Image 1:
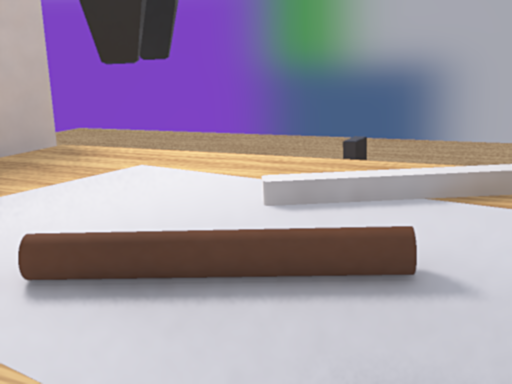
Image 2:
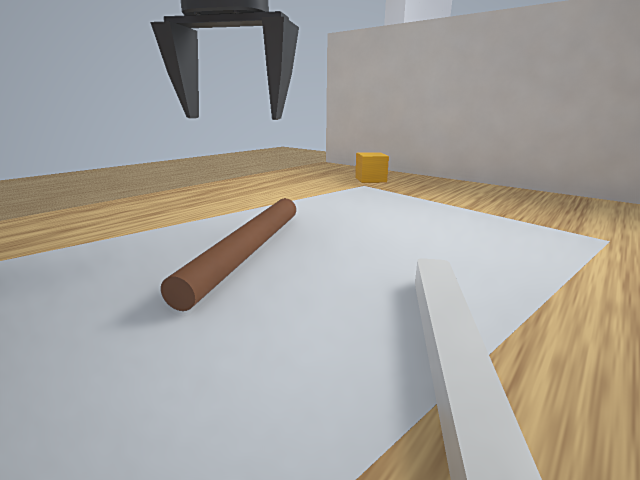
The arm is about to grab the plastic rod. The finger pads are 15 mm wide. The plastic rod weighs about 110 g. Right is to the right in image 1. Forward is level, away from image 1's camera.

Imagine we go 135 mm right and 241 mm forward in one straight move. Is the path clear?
Yes.
